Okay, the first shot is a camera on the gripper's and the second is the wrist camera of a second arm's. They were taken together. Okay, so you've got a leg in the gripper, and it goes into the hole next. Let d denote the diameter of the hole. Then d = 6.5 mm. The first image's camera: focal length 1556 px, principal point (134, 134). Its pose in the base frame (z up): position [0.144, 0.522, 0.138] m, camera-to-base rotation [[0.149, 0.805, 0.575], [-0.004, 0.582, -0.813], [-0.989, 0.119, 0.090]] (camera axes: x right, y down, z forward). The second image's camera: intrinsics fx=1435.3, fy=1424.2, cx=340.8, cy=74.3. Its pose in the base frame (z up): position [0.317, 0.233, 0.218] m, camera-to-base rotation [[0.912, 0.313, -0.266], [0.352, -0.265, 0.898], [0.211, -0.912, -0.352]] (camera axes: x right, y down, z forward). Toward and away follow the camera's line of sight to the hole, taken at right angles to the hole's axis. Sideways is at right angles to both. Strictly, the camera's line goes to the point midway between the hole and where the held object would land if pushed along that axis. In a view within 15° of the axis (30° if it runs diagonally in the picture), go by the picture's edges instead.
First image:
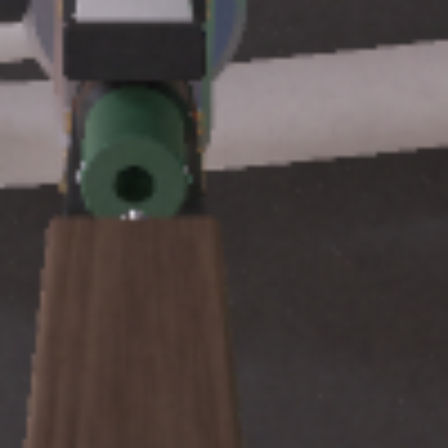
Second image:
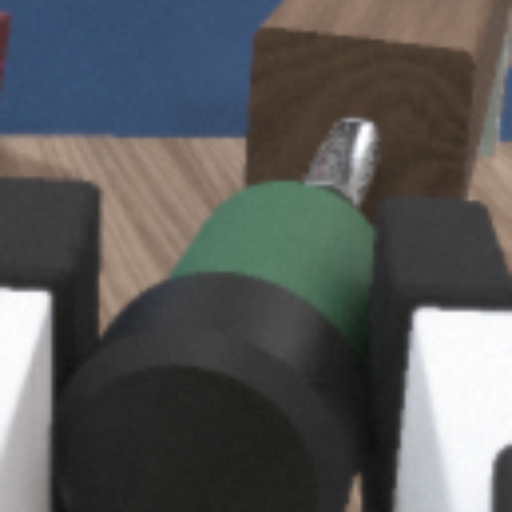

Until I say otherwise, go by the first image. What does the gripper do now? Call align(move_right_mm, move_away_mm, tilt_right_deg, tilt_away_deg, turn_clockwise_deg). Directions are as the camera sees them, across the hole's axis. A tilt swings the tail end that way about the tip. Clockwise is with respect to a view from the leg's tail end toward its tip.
align(-0.1, -0.1, 0, 0, 0)
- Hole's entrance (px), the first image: (134, 185)
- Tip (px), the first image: (134, 227)
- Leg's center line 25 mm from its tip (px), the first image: (134, 318)
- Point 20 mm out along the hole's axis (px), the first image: (134, 248)
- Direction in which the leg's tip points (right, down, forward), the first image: [0.00, -0.42, 0.91]
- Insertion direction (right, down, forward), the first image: [0.00, -0.42, 0.91]
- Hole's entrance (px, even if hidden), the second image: (291, 272)
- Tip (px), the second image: (323, 210)
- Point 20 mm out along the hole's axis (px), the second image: (334, 184)
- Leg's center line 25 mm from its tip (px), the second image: (365, 122)
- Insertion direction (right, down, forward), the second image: [-0.17, 0.29, -0.94]
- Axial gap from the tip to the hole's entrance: 13.7 mm
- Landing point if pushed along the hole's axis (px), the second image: (292, 273)
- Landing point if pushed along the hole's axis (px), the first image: (134, 185)
